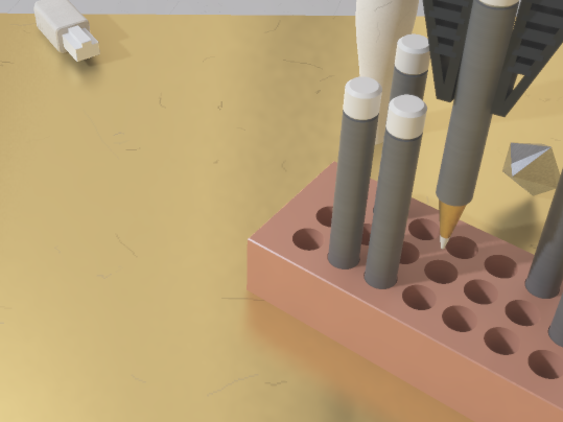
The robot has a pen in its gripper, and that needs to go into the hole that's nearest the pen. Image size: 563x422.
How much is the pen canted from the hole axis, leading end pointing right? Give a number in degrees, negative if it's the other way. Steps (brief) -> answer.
Leading end at (442, 247)
50 mm back along its center line: (473, 105)
If it were straight, that would be at (474, 105)
The difference has a component of 0.9 px left
At about 4.16 px/mm, that's 0.9 / 4.16 = 0.2 mm
Its top leans asin(0.2 / 50) = 0° that way
Answer: 0
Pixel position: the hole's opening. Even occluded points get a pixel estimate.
(419, 297)
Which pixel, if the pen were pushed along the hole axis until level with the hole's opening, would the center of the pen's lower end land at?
(430, 301)
